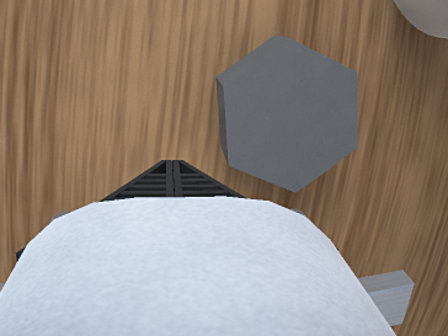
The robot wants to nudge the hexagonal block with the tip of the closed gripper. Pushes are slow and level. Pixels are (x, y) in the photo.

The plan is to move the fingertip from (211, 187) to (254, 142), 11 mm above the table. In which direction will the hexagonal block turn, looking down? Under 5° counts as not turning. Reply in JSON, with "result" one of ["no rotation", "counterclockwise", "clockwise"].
{"result": "no rotation"}
